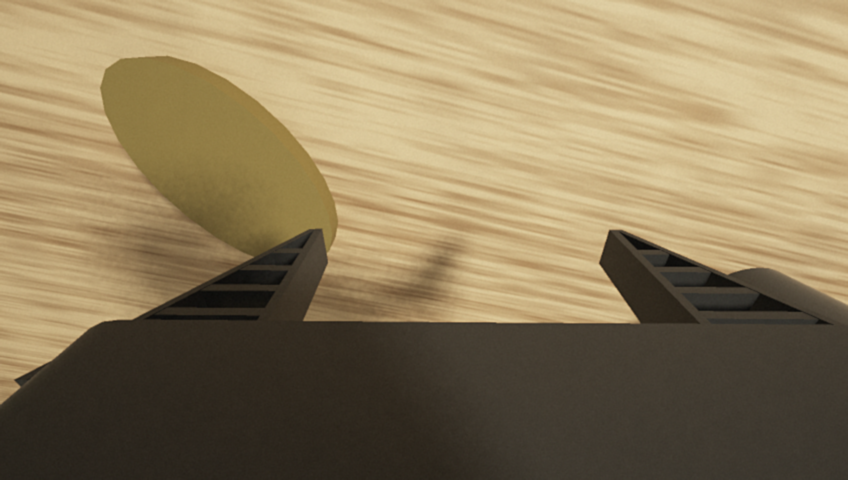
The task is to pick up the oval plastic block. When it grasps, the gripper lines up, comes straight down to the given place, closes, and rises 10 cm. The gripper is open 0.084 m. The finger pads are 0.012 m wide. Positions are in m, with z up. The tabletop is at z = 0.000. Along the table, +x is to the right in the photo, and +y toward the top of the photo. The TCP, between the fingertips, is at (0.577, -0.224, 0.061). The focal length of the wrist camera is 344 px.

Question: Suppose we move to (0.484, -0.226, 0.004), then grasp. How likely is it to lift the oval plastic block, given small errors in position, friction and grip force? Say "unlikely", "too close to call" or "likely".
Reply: likely
